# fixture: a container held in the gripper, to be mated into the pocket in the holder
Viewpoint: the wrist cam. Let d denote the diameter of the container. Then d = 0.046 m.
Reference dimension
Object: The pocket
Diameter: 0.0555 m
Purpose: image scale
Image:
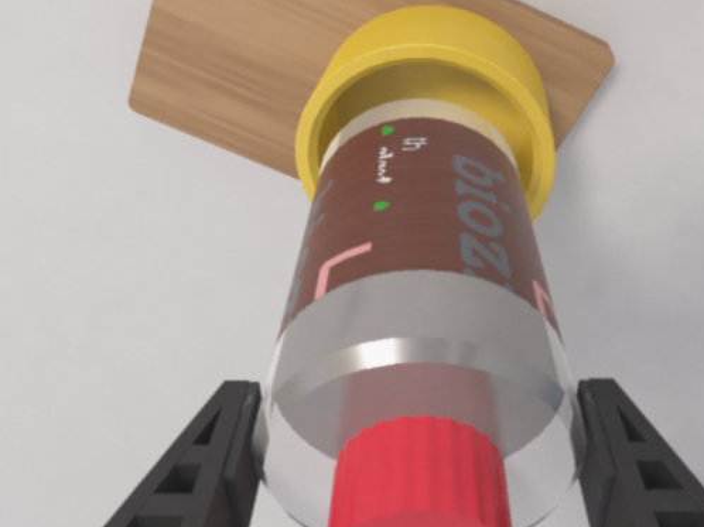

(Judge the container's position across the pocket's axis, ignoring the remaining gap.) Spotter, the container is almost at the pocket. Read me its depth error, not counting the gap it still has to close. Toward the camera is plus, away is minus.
+3 mm
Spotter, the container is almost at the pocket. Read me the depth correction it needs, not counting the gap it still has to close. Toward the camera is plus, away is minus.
-3 mm
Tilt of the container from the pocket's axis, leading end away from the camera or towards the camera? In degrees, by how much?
1° away
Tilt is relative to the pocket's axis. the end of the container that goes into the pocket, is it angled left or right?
left
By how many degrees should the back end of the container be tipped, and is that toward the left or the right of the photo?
5°, toward the left.
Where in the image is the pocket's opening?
(423, 166)
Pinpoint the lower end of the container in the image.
(419, 183)
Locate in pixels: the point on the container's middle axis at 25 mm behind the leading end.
(419, 252)
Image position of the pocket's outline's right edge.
(531, 184)
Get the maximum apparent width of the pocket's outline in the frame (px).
219
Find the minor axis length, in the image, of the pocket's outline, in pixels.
185
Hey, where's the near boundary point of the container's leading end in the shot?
(432, 103)
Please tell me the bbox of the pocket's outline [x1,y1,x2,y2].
[315, 65, 533, 252]
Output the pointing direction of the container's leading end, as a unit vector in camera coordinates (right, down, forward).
[-0.01, -0.46, 0.89]
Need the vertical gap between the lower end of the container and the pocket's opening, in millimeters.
12
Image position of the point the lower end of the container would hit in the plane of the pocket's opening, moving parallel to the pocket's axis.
(423, 156)
